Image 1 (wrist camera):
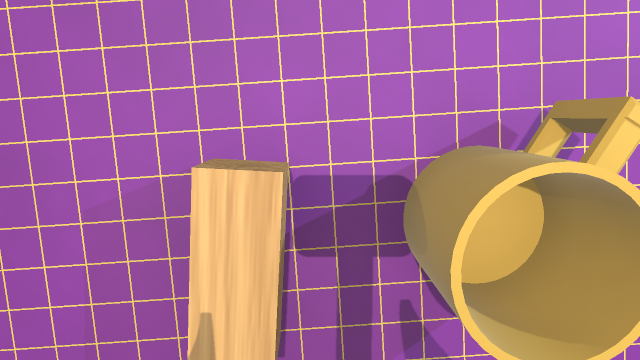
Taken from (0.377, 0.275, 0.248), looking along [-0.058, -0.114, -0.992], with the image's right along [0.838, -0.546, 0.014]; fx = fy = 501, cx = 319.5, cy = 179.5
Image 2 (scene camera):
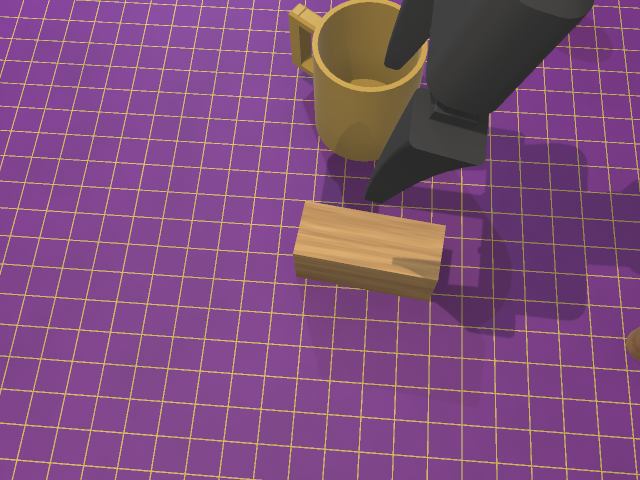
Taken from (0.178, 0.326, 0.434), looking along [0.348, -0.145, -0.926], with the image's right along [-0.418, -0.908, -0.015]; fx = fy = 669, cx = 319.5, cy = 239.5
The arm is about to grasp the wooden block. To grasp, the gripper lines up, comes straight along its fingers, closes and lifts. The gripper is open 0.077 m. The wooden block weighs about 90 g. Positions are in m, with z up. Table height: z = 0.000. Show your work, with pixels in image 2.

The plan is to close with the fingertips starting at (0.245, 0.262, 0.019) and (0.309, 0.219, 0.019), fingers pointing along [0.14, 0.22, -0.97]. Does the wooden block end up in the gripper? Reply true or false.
Open fingertips: (379, 360) and (393, 246)
Their height above the table: 0.019 m
Way in: a finger hits the wooden block at (412, 229).
Answer: false
